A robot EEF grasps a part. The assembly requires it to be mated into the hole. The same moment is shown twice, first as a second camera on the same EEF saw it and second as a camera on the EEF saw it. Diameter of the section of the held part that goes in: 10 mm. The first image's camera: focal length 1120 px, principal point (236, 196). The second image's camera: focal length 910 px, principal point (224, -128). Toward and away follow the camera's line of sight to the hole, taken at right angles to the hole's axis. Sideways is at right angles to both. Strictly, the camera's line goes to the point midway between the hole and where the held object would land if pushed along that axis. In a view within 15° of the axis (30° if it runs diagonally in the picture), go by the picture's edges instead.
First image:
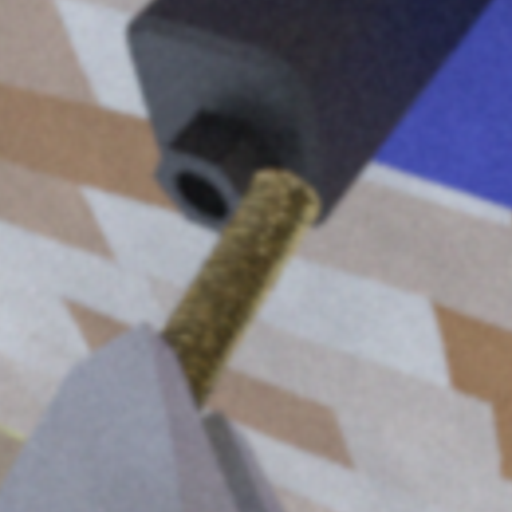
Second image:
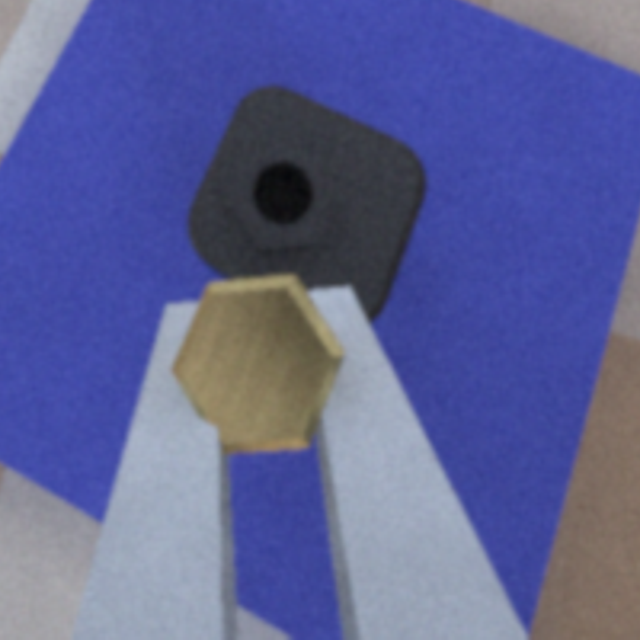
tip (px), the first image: (288, 193)
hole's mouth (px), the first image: (201, 195)
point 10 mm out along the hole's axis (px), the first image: (163, 240)
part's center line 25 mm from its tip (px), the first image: (201, 337)
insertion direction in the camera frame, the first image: [0.55, -0.67, 0.50]
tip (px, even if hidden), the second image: (291, 326)
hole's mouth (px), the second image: (282, 192)
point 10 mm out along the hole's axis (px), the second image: (284, 185)
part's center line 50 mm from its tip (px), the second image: (261, 357)
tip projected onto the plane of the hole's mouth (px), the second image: (291, 326)
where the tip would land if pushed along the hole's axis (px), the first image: (291, 189)
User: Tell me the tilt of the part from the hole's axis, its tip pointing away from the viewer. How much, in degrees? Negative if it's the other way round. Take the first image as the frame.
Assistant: 0
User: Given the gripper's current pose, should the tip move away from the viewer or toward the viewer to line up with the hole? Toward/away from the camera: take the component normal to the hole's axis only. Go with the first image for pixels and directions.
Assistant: away
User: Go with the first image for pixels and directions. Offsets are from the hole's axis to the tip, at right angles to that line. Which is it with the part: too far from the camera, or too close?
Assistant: Too close to the camera, 17.6 mm.
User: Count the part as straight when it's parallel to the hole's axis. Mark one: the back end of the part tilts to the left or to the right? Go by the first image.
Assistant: right
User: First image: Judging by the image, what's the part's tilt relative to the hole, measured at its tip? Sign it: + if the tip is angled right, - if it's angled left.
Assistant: -6°
